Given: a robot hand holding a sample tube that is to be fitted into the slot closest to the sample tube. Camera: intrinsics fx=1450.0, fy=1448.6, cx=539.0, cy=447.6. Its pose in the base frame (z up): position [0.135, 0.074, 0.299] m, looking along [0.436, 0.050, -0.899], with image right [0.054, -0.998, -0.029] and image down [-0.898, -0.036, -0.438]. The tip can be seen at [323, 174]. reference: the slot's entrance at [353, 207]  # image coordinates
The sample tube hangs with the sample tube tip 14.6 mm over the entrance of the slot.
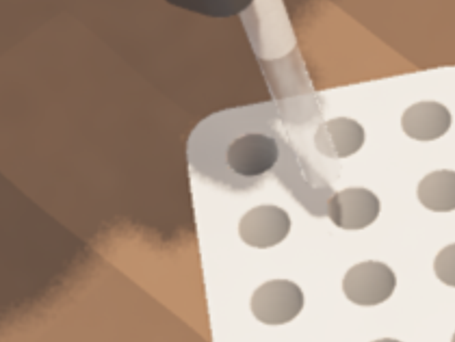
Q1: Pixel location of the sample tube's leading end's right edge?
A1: [340, 169]

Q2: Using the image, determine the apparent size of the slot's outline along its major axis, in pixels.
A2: 53

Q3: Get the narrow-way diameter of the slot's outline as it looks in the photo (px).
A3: 43

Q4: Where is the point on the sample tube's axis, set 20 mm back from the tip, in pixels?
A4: [296, 102]

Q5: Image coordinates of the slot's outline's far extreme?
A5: [348, 186]

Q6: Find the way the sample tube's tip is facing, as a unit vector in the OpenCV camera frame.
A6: [0.15, 0.56, 0.82]

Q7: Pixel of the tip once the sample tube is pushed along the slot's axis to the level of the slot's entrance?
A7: [334, 215]

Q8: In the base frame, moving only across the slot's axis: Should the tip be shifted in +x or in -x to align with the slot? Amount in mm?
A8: 2.2 mm +x

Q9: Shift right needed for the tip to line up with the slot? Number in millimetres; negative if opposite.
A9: 4.5

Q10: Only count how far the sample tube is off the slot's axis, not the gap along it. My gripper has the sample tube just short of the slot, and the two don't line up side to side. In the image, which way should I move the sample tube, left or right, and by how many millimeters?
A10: Right, 4.5 mm

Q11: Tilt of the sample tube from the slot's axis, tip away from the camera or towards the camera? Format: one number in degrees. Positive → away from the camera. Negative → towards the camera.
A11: -10

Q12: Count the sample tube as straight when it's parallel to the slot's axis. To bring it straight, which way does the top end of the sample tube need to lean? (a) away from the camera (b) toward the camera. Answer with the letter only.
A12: b

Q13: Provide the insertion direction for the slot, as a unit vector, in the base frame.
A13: [0.00, 0.00, -1.00]

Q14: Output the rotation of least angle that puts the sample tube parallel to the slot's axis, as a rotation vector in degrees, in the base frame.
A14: [7, -8, 0]

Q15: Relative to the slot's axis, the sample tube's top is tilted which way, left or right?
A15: left

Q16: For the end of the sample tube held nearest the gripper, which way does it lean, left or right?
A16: left

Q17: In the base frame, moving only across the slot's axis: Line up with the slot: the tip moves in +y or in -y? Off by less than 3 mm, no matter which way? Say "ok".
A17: -y

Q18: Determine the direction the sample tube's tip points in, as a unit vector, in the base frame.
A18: [-0.14, -0.13, -0.98]

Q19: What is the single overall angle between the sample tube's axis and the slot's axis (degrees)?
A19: 11
